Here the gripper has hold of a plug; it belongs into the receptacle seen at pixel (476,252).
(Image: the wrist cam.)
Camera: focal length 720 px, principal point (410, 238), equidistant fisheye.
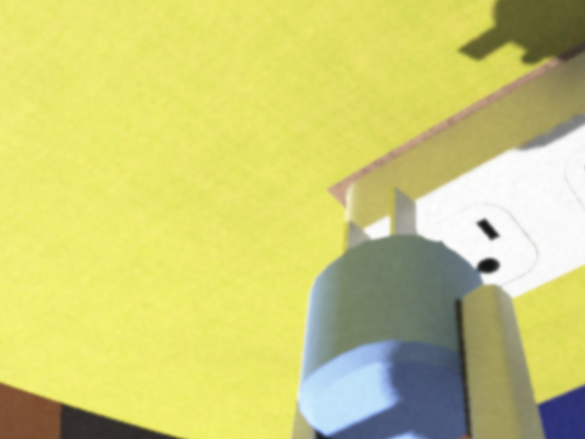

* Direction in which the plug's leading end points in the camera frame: [-0.01, -0.68, 0.73]
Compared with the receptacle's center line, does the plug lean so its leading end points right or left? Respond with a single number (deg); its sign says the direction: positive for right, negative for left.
+0.8
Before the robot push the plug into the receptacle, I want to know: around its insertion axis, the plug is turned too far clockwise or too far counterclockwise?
Too far counterclockwise
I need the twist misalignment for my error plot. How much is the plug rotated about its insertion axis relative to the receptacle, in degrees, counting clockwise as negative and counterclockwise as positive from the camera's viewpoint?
8.4°
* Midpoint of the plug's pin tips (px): (397, 225)
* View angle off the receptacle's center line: 44.9 degrees
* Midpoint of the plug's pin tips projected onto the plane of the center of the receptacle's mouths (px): (396, 167)
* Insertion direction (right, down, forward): [-0.03, -0.68, 0.73]
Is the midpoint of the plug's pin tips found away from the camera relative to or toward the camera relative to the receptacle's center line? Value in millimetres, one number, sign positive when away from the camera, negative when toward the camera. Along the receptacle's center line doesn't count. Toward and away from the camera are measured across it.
-29.0
